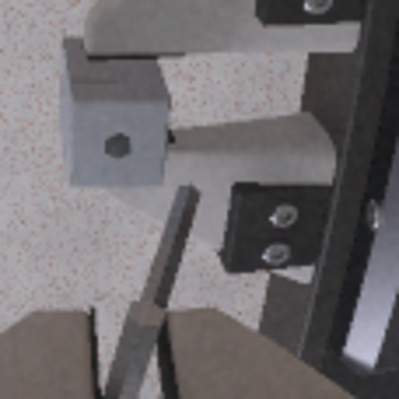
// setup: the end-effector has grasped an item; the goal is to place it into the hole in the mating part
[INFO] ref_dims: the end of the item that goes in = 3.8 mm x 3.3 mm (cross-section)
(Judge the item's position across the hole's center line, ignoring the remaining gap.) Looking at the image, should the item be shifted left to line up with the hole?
Yes

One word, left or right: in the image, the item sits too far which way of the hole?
right

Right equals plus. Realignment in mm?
-8 mm

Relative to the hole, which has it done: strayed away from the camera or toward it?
away

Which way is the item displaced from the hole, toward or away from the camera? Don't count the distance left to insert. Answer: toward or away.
away

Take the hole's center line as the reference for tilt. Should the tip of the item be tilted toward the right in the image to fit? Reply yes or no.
no

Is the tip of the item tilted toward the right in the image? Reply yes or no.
yes

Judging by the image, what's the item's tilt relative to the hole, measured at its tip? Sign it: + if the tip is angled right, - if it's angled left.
19°
